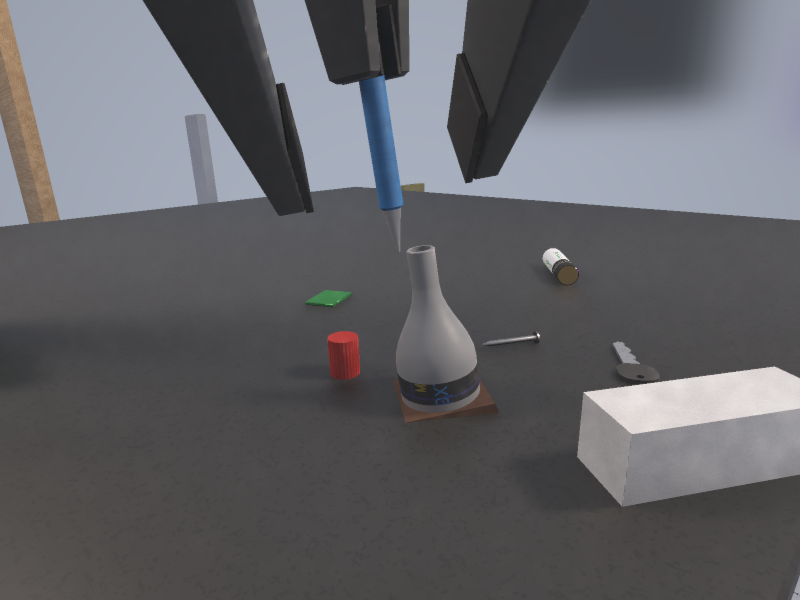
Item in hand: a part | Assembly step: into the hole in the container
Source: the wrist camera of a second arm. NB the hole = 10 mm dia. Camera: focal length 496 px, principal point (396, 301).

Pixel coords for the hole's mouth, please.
(420, 248)
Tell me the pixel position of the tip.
(398, 252)
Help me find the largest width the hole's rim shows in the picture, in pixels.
22 px
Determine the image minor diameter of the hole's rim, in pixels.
5 px
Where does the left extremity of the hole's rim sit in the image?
(409, 250)
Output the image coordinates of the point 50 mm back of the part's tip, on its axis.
(377, 116)
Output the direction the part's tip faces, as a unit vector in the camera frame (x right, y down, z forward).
[0.15, 0.93, 0.33]
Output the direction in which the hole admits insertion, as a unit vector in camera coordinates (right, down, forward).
[0.15, 0.93, 0.33]
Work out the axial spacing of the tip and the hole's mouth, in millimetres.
7.8 mm
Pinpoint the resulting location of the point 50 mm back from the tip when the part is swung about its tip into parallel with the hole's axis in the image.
(377, 116)
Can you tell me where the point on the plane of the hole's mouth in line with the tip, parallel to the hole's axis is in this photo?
(401, 271)
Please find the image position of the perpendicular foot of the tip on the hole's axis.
(418, 232)
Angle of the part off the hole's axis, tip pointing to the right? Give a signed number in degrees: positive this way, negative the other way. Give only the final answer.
0
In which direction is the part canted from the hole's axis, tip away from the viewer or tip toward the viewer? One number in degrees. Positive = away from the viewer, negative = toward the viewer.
0
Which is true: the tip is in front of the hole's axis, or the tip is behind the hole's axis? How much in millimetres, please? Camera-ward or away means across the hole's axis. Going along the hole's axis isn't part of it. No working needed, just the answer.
in front, 32.3 mm
